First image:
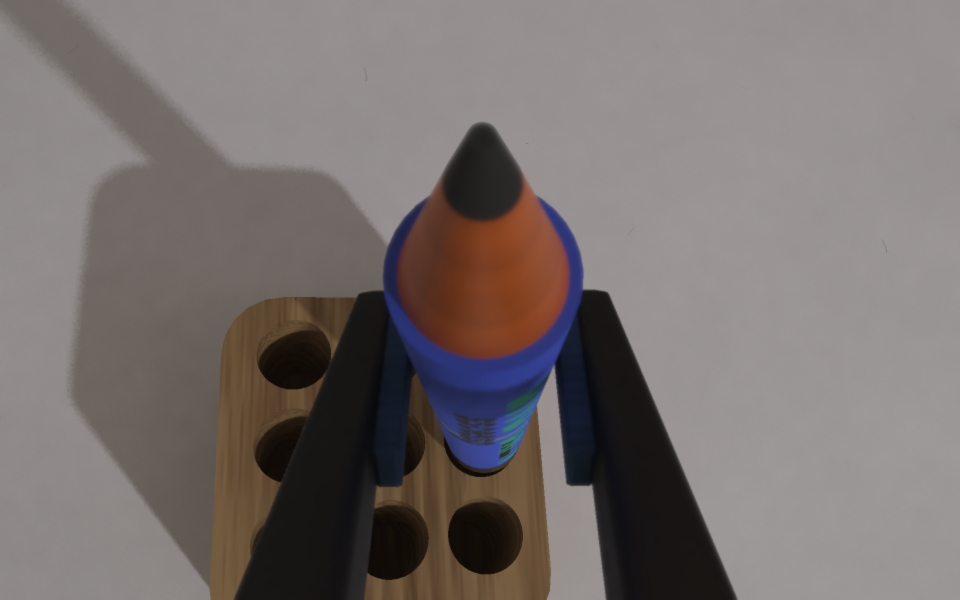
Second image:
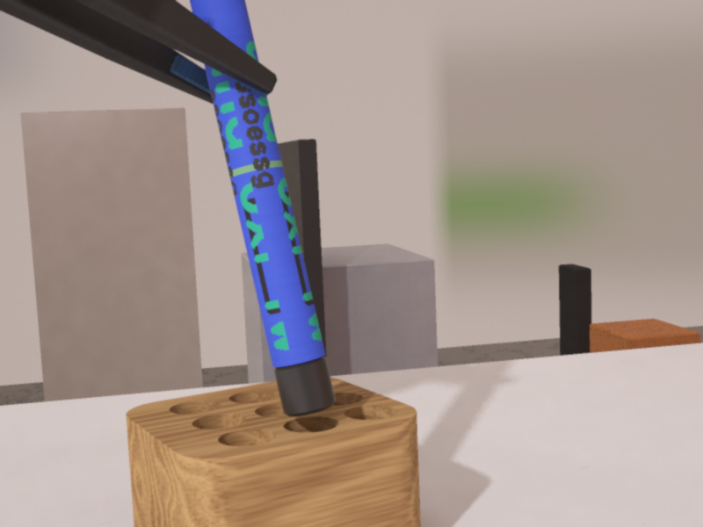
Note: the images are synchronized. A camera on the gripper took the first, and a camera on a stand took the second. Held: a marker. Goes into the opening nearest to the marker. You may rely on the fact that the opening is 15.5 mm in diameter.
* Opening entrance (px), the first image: [480, 440]
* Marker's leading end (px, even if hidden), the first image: [484, 436]
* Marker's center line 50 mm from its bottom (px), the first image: [483, 403]
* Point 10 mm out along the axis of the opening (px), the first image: [488, 429]
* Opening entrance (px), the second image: [311, 424]
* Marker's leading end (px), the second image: [310, 410]
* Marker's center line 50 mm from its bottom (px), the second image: [270, 234]
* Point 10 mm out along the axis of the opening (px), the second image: [309, 389]
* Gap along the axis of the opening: 4 mm
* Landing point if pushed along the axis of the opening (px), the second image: [311, 424]
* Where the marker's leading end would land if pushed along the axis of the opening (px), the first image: [480, 440]
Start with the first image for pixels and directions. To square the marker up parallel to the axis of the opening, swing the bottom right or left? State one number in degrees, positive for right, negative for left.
-10
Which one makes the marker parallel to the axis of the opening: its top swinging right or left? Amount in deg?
Right, 10°
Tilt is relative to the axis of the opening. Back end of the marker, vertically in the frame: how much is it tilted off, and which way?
7°, down
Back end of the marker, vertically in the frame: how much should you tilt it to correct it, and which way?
7°, up
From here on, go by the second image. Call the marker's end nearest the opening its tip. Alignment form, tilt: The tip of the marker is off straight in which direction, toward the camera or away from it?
The tip is off straight by 6° toward the camera.
